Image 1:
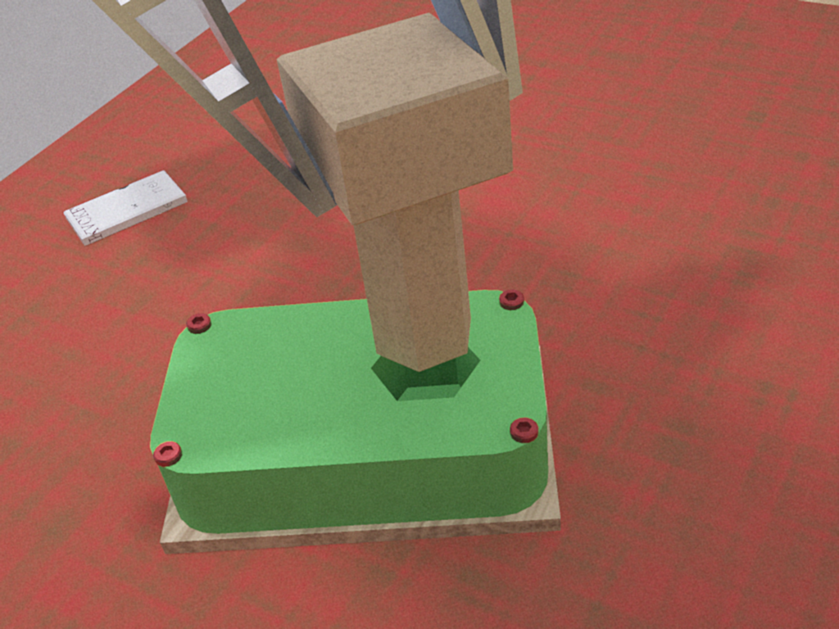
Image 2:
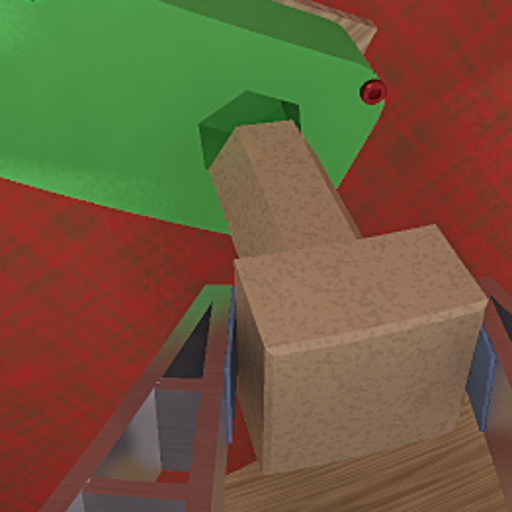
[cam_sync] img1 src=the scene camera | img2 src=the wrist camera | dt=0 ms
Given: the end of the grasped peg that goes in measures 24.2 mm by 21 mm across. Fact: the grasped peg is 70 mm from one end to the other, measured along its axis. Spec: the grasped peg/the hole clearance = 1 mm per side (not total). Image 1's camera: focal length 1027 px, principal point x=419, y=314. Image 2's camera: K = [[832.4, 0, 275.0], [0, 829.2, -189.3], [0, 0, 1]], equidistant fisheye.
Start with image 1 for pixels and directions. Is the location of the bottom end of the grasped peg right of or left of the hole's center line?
right

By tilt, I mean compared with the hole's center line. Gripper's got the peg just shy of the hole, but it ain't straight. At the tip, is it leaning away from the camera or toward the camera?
Toward

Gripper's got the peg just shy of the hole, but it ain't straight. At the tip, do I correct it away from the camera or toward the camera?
Away
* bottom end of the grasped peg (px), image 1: x=424, y=339
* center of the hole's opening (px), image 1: x=425, y=364
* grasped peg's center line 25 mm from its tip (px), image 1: x=413, y=254
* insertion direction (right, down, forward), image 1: [0.10, 0.74, 0.67]
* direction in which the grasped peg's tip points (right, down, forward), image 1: [0.11, 0.76, 0.64]
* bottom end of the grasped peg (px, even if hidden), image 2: x=262, y=159
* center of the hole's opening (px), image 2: x=251, y=137
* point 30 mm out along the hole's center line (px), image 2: x=284, y=221
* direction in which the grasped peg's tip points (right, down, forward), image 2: [-0.25, -0.19, 0.95]
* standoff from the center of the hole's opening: 8 mm
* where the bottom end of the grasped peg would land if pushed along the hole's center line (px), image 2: x=254, y=138
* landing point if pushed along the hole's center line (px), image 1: x=428, y=364

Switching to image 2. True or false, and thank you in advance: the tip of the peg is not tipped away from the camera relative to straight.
False

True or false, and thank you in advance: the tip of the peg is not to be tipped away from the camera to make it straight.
True
